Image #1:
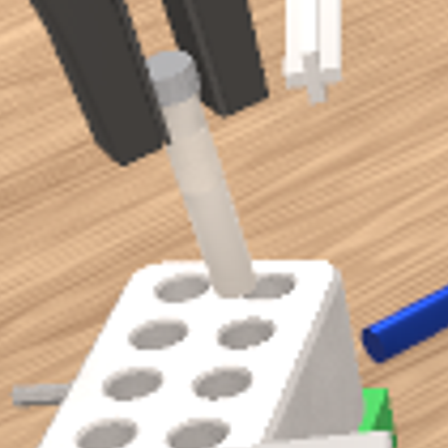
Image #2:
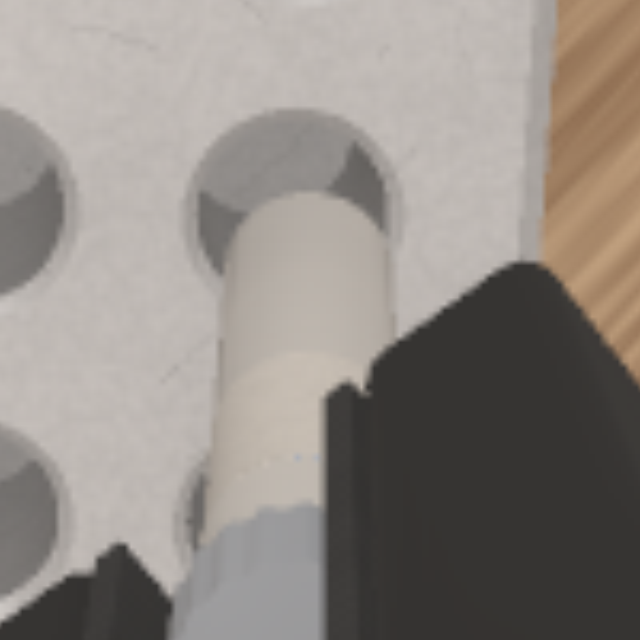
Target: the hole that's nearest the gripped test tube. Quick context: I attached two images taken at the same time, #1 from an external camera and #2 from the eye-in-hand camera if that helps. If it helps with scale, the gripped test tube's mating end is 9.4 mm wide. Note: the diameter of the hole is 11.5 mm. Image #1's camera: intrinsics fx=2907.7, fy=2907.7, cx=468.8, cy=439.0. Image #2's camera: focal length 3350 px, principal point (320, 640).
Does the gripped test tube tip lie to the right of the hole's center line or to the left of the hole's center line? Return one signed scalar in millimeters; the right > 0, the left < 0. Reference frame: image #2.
0.0

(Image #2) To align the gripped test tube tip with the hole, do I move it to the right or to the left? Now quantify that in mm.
0.0 mm
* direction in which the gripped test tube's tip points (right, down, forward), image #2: [0.00, -0.43, 0.90]
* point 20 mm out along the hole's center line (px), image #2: (323, 311)
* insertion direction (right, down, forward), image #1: [0.13, 0.83, 0.54]
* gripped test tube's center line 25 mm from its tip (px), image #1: (203, 187)
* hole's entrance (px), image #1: (245, 332)

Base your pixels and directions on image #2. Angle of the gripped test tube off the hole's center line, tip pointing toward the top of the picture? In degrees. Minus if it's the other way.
4

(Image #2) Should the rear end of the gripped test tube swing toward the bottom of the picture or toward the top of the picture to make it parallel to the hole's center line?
up
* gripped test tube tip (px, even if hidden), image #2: (308, 267)
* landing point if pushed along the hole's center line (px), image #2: (293, 218)
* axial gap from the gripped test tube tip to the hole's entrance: 11.0 mm
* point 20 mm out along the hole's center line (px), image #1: (229, 250)
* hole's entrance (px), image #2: (294, 219)
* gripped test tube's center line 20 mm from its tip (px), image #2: (307, 395)
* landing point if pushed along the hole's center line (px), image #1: (245, 332)
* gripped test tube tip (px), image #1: (236, 287)

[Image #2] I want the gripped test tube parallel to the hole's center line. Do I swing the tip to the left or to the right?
left

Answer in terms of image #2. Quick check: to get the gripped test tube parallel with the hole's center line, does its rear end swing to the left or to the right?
right
